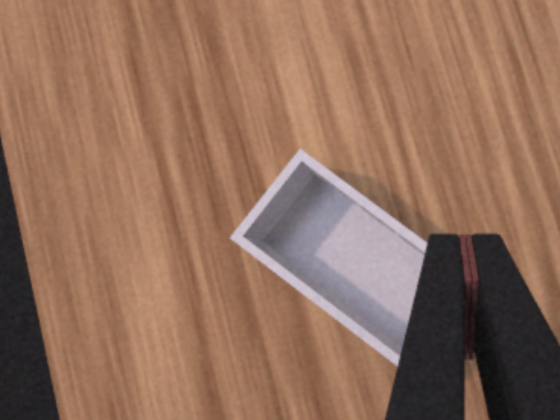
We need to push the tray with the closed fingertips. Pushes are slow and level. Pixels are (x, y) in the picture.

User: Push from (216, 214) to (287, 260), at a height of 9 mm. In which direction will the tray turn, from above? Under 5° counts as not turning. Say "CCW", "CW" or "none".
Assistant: CCW
